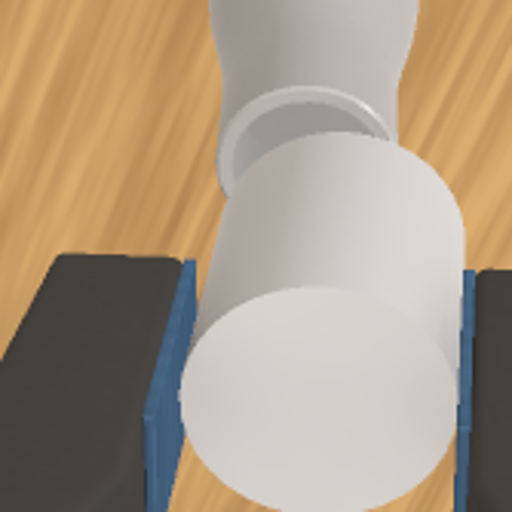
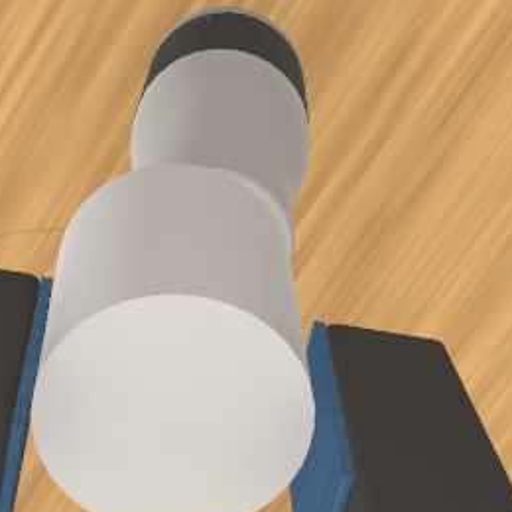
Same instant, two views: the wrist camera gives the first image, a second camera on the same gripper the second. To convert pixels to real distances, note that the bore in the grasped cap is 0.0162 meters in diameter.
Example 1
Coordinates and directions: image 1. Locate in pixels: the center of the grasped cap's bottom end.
x=343, y=237

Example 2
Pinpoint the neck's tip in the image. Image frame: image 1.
x=307, y=166

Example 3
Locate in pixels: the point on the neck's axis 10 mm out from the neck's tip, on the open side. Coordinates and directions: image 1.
x=304, y=231

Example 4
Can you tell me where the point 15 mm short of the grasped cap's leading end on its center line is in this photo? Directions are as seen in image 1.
x=328, y=338

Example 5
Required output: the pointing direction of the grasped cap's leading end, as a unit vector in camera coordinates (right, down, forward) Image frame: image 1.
[-0.04, -0.44, 0.90]

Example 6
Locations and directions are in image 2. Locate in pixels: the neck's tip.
x=211, y=248

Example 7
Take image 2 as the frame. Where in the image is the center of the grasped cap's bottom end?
x=174, y=269

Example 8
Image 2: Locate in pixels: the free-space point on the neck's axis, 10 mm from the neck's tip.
x=207, y=291

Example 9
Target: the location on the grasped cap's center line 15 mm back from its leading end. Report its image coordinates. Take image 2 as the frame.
x=173, y=357

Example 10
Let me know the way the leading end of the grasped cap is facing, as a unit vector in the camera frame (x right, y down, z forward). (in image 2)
[-0.02, -0.43, 0.90]

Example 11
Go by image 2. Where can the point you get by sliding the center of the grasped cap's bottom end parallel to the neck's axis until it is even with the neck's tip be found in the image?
x=180, y=231

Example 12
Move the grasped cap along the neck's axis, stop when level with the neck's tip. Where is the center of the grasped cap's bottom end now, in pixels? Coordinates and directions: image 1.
x=344, y=177

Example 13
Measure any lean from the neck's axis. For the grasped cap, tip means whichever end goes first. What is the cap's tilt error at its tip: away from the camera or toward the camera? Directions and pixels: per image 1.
The tip is off by 3° away from the camera.

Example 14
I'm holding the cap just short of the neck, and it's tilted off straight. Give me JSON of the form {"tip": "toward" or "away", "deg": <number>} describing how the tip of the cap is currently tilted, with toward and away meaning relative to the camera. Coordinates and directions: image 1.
{"tip": "away", "deg": 3}

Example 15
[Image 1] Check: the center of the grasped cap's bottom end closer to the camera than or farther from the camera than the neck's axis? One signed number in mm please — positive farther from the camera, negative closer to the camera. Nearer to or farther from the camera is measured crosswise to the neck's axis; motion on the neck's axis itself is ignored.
+1.1

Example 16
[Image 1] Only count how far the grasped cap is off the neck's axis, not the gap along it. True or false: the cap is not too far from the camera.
False

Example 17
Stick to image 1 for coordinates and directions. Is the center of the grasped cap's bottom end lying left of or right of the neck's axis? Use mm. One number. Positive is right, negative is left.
+3.1

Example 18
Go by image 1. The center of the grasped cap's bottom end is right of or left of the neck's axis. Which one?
right

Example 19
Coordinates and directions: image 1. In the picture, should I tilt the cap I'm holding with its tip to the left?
Yes

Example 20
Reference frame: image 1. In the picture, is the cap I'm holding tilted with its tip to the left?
No
